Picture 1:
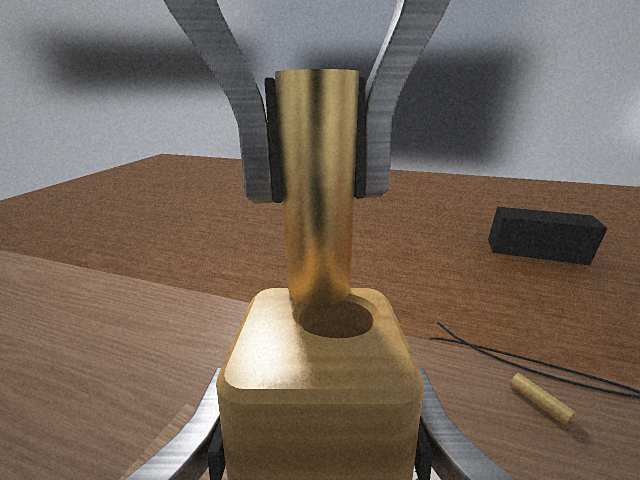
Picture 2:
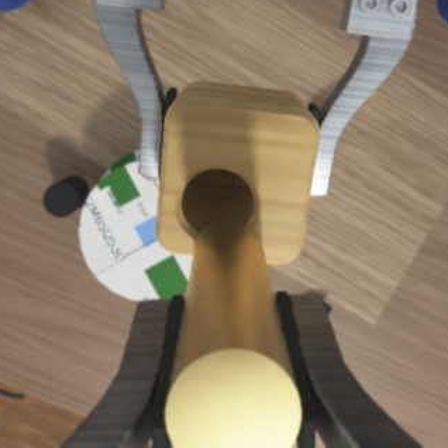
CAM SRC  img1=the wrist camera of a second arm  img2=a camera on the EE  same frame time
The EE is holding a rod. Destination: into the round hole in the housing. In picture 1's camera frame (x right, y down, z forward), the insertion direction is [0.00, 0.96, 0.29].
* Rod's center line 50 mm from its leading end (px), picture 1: [317, 99]
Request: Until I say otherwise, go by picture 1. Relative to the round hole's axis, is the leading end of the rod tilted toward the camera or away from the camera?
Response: Away
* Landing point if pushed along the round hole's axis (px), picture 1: [319, 291]
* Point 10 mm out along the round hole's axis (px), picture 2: [215, 224]
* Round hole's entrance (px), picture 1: [335, 312]
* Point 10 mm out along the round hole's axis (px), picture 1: [336, 276]
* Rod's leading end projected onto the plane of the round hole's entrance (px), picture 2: [228, 249]
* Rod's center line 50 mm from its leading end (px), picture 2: [232, 386]
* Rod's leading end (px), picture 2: [228, 252]
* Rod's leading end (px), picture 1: [319, 286]
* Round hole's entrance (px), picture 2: [217, 206]
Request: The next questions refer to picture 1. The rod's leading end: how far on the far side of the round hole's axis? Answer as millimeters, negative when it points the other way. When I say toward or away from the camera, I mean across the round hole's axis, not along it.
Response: 11.8
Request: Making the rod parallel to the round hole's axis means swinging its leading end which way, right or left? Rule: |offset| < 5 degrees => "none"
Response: none
